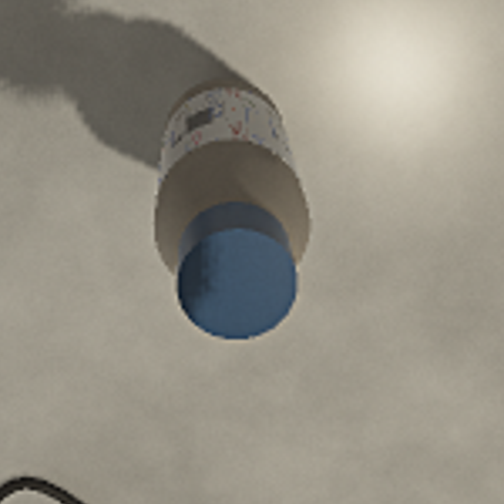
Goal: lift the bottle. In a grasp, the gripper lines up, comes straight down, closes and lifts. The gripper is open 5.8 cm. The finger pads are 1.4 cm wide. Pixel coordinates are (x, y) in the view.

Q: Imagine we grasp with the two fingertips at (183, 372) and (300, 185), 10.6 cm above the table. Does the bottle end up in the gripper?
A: Yes
